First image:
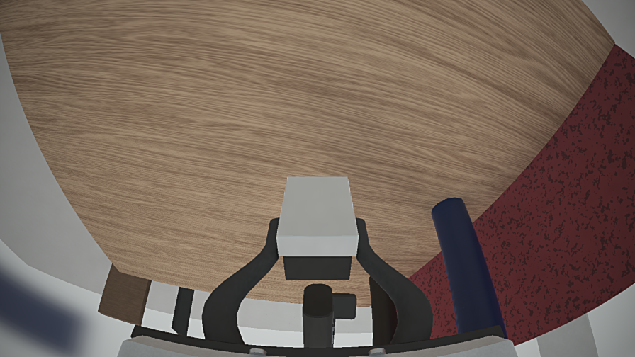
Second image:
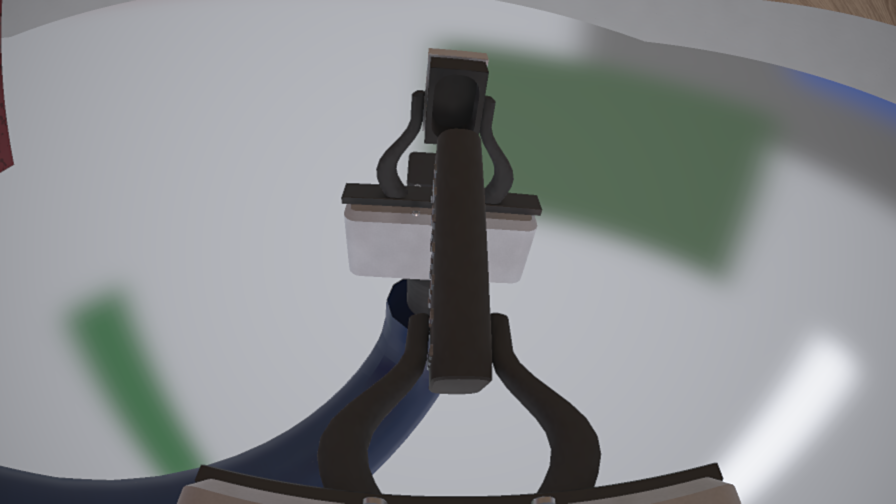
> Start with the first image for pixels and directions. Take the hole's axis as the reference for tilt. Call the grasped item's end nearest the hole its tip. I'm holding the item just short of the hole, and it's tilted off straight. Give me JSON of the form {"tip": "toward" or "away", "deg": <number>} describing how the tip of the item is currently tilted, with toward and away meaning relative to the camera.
{"tip": "away", "deg": 15}

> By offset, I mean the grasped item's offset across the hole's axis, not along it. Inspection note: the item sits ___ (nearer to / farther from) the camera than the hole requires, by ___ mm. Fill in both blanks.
Nearer to, 2.6 mm
